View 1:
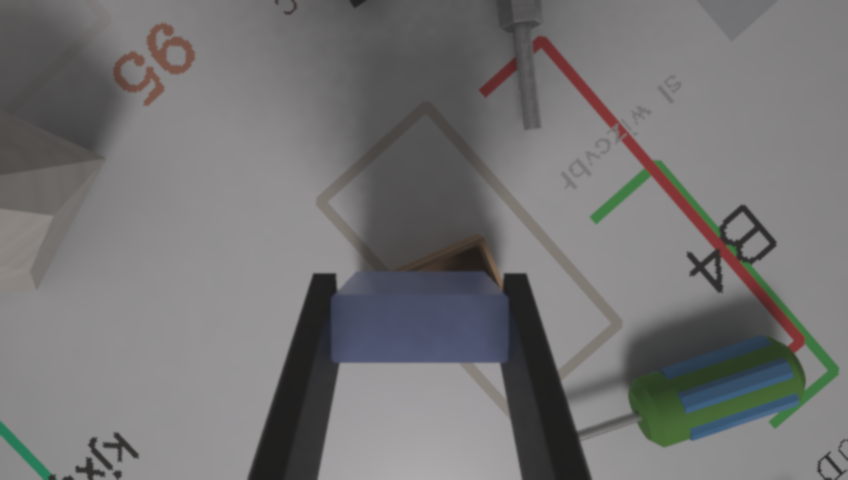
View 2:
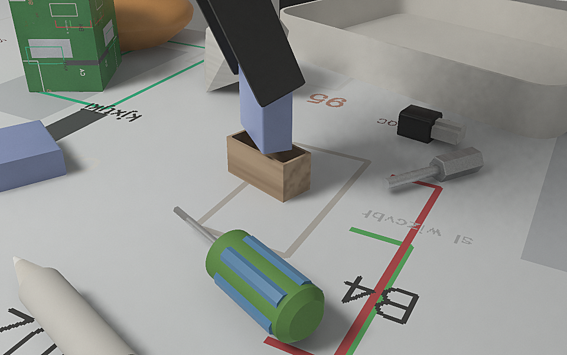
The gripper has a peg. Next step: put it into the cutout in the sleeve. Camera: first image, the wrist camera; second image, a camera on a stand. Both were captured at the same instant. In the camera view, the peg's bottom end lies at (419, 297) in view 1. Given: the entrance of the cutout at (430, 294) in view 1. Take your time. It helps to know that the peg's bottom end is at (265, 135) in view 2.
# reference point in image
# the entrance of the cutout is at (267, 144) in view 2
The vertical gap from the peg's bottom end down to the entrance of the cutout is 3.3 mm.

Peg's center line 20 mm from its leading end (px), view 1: (419, 310)
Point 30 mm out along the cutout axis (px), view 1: (433, 314)
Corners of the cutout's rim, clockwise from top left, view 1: (359, 296), (481, 243), (502, 292), (380, 345)
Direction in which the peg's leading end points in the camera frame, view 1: [-0.01, -0.06, 1.00]
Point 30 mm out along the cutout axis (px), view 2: (267, 83)
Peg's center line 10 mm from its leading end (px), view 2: (264, 115)
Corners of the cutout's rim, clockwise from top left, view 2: (230, 136), (253, 127), (306, 152), (283, 163)
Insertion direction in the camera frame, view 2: [0.00, 0.87, 0.50]
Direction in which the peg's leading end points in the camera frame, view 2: [0.00, 0.87, 0.50]
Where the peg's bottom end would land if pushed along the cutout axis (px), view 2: (265, 141)
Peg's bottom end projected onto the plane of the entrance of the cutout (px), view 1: (419, 295)
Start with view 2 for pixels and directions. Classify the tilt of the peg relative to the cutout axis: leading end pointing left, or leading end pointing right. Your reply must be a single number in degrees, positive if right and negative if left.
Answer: 0
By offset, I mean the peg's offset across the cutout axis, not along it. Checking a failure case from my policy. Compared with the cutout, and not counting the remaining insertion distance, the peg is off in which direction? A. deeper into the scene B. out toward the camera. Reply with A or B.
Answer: A
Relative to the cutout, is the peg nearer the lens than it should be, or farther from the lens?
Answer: Farther
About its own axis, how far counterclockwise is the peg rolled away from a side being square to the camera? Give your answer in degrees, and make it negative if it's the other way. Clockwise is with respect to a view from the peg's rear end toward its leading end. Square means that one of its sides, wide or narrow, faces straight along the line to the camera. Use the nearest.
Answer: 18
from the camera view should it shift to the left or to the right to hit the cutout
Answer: to the right
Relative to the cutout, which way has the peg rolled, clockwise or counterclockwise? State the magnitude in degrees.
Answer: 24 degrees clockwise
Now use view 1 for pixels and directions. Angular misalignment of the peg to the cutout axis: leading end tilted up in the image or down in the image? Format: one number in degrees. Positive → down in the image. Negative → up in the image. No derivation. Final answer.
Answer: 0
